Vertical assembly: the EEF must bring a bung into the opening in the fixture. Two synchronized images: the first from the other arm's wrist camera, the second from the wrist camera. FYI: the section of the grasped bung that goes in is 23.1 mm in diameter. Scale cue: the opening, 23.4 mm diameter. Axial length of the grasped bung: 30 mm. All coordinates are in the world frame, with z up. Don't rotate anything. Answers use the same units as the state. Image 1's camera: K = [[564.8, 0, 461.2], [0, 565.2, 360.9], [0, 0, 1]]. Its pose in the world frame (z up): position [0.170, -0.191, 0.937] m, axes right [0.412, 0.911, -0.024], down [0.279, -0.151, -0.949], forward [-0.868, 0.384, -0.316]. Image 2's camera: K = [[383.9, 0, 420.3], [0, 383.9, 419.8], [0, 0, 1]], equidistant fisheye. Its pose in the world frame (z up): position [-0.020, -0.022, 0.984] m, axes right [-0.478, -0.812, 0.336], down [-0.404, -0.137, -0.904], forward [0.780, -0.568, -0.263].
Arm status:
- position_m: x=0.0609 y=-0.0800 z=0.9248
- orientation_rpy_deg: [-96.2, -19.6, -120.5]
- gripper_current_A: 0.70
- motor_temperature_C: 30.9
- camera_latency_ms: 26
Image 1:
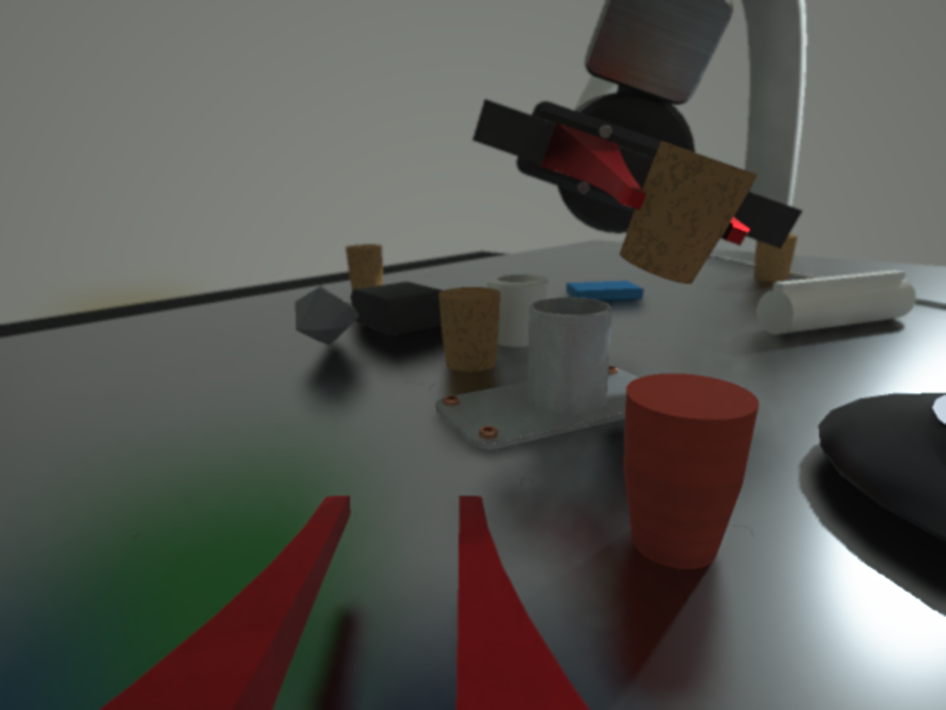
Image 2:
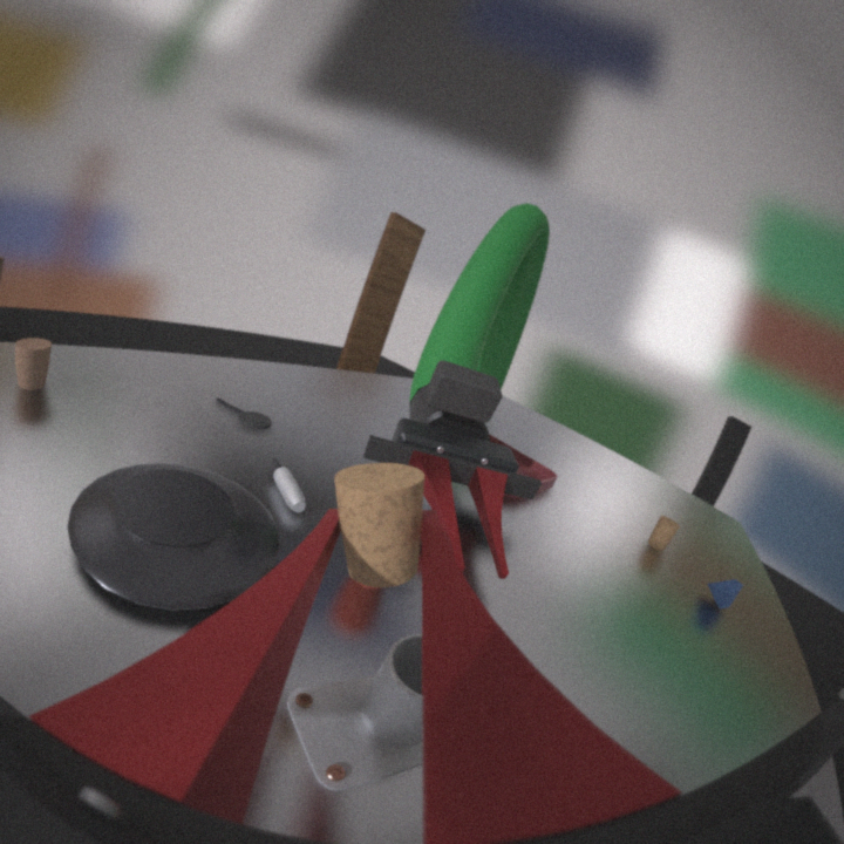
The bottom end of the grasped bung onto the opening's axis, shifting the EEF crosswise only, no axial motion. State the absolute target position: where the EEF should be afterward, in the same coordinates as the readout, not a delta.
x=0.0325 y=-0.0874 z=0.9248
